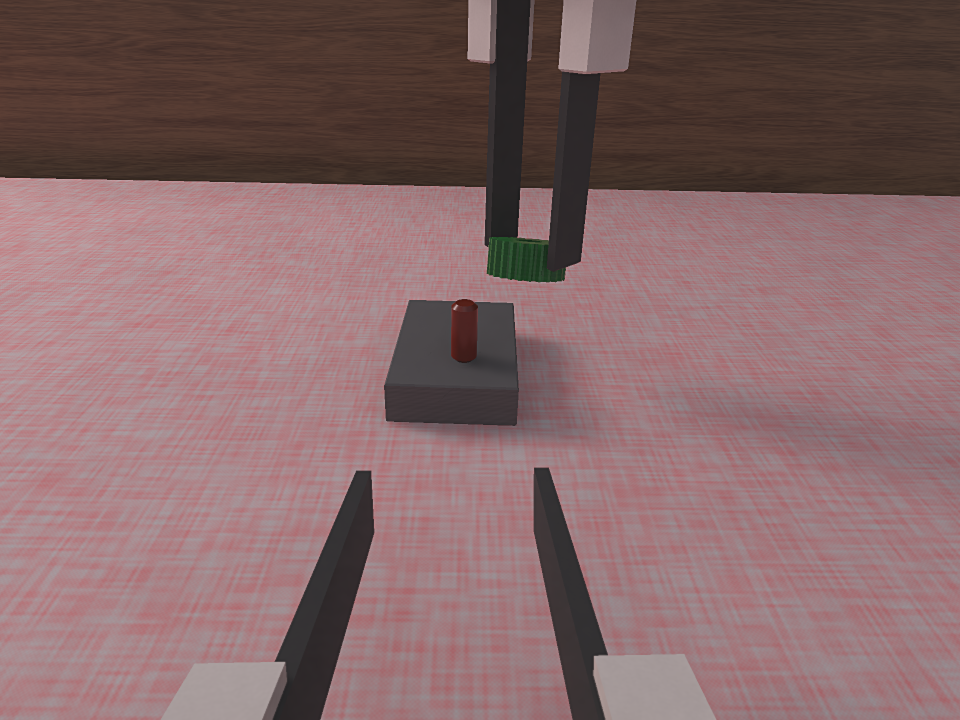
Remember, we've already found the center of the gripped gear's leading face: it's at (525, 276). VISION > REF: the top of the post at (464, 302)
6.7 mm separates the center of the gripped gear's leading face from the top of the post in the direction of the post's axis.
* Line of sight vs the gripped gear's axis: 83.0°
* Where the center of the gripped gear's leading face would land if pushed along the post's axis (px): (524, 288)
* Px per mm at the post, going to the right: 2.1

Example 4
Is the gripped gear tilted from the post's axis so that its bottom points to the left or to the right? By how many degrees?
Left, 2.4°

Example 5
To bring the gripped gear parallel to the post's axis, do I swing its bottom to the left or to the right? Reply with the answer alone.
Right
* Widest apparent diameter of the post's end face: 18 px
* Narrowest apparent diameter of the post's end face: 7 px
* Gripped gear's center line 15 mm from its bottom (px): (528, 245)
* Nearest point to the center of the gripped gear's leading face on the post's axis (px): (465, 289)

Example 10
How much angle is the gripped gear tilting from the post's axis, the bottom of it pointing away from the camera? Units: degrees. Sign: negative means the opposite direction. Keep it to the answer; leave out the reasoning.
-14.3

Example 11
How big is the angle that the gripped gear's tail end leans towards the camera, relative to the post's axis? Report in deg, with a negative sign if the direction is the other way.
-14.3
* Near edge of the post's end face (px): (464, 306)

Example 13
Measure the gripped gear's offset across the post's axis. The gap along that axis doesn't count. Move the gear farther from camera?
No

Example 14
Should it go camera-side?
Yes.
